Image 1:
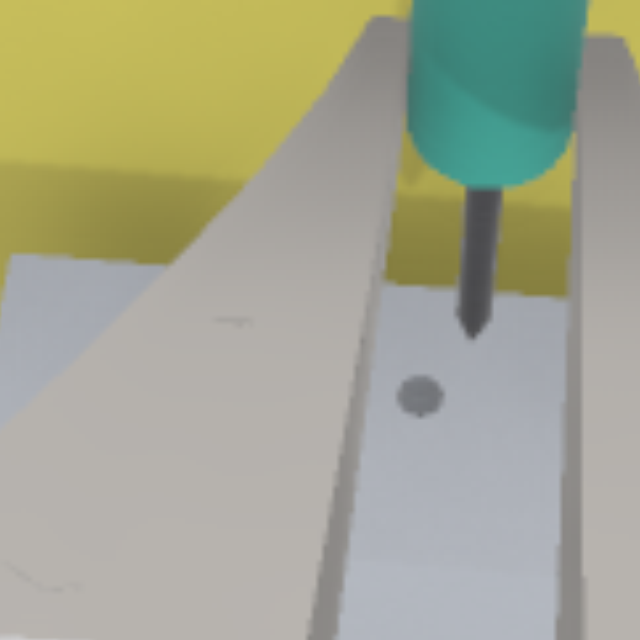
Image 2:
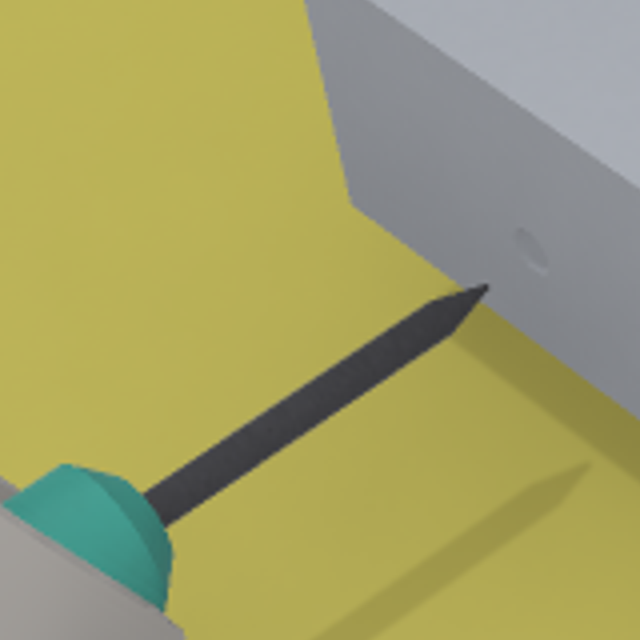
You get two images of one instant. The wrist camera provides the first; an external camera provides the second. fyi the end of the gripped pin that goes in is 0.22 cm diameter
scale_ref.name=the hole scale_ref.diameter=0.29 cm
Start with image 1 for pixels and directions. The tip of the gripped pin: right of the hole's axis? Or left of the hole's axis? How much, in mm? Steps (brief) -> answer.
Tip at (471, 338), hole at (420, 395)
Gap along the axis ≈ 1.3 mm
Pushed straight in, it lands at (470, 349)
Its miss has a component of 46.7 px right
Scale that way ≈ 15.89 px/mm
Offset = 46.7 / 15.89 = 2.9 mm
=> Right, 2.9 mm
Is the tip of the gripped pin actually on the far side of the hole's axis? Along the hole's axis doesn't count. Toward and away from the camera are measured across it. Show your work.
Image 1: tip at (471, 338), hole at (420, 395)
Image 2: tip at (487, 286), hole at (531, 250)
Let g be the gap along the axis, d the offset away from image 1's camera, and s the offset to the right in image 1
s ≈ 2.9 mm
In image 1 it looks 3.7 mm out along the axis: 0.47 g + 0.88 d - 0.01 s = 3.7
In image 2 it looks 3.1 mm out along the axis: 0.92 g + 0.29 d + 0.27 s = 3.1
Solving: g = 1.4 mm, d = 3.5 mm
=> Yes
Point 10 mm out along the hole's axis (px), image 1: (425, 316)
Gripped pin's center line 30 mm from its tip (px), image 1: (494, 73)
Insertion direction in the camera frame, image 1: [-0.07, 0.62, 0.78]
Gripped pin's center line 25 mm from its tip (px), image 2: (119, 534)
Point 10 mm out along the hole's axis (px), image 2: (386, 347)
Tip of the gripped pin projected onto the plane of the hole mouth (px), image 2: (506, 273)
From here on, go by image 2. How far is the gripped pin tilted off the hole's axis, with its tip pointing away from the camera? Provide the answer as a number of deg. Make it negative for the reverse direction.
0
